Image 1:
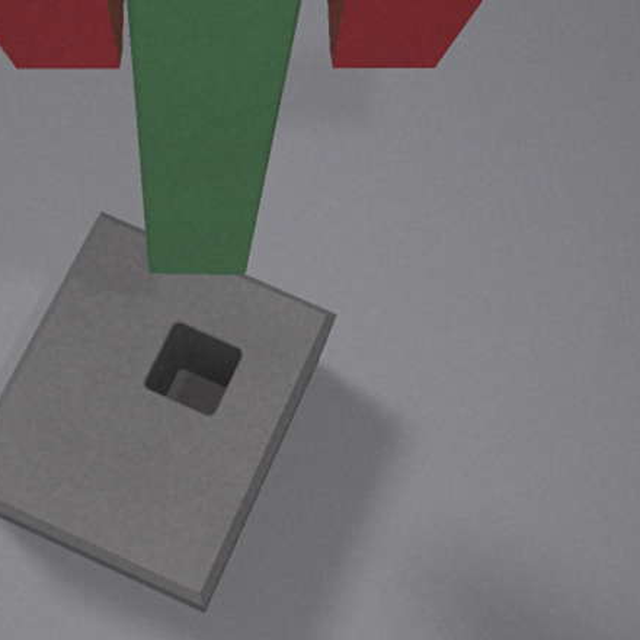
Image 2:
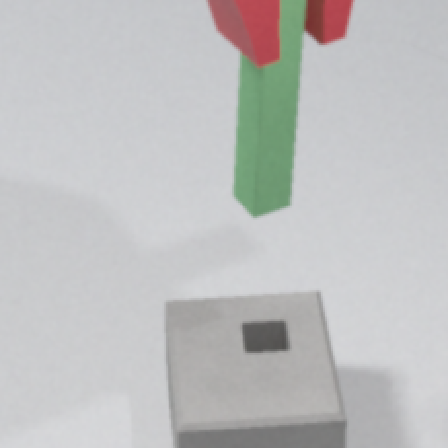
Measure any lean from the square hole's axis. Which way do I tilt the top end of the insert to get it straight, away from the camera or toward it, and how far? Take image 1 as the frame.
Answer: Away from the camera, 2 degrees
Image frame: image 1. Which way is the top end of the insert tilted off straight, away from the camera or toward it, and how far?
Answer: Toward the camera, 2 degrees
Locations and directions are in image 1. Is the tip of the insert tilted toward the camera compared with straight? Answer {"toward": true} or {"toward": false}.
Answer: {"toward": false}
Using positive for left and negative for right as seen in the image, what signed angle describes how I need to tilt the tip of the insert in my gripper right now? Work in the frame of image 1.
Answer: -2°
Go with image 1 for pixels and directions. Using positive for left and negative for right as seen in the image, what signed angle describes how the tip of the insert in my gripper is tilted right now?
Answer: 2°
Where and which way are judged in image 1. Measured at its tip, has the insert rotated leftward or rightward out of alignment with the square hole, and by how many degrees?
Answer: Leftward, 2°
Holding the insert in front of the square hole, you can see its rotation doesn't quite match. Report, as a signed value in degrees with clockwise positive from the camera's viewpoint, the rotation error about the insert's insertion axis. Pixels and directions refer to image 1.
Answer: -25 degrees
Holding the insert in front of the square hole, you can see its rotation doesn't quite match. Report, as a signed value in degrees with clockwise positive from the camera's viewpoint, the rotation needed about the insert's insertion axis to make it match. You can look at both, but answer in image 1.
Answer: +25 degrees
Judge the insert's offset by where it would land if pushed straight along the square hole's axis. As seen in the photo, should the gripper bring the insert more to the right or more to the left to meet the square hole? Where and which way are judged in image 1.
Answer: It should bring it more to the left.
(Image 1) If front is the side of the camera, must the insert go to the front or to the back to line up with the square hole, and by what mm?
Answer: To the front, 3 mm.
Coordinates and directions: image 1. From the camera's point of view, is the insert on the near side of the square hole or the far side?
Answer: The far side.
